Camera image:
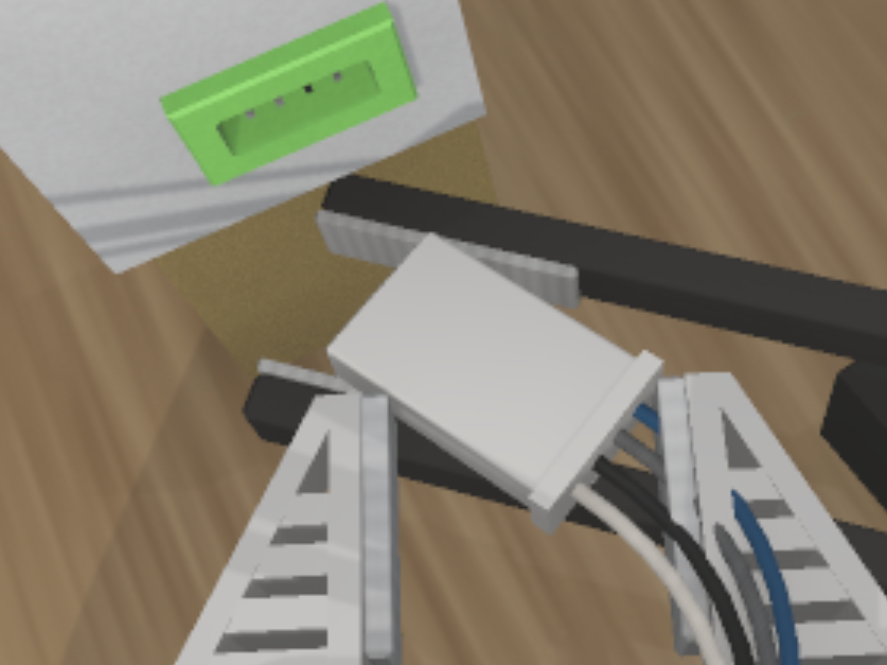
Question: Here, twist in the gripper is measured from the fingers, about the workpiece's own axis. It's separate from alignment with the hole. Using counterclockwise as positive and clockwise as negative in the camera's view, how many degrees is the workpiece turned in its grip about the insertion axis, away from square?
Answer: +3°
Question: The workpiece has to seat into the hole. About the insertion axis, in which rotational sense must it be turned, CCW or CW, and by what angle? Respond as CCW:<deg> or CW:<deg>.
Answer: CCW:5
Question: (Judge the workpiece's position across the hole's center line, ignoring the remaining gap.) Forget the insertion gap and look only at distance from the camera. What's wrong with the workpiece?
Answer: Too far from the camera.
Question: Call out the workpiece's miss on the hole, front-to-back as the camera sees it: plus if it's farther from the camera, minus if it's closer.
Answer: +4.1 mm
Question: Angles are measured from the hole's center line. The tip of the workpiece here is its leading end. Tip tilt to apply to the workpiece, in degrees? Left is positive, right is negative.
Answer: -31°
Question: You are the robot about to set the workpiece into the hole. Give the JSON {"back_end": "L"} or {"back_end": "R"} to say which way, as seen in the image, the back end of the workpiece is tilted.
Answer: {"back_end": "R"}
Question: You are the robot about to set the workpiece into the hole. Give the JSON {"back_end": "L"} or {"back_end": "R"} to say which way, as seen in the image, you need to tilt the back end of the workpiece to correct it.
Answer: {"back_end": "L"}
